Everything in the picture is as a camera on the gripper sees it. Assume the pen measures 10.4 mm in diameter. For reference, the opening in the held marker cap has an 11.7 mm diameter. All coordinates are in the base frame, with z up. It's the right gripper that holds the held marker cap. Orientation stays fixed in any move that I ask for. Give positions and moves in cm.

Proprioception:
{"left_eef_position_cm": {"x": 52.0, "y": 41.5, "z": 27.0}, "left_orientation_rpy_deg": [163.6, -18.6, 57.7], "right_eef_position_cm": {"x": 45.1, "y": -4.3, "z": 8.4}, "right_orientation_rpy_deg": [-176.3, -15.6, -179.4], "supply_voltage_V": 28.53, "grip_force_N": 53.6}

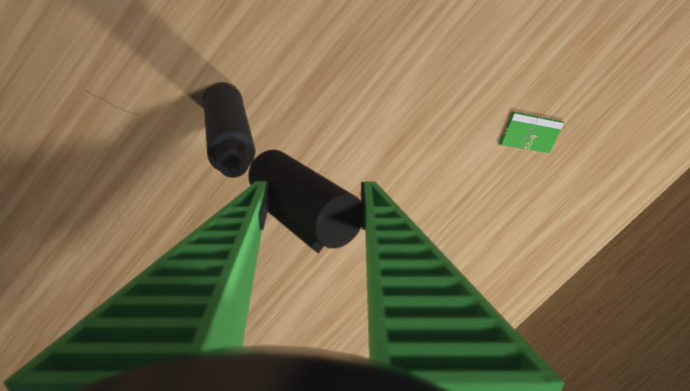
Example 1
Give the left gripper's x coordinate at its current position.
52.0 cm

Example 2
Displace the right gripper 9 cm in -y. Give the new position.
{"x": 45.1, "y": -13.3, "z": 8.4}

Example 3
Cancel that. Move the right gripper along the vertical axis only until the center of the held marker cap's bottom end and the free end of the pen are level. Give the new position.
{"x": 45.1, "y": -4.3, "z": 8.1}

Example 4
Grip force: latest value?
53.6 N
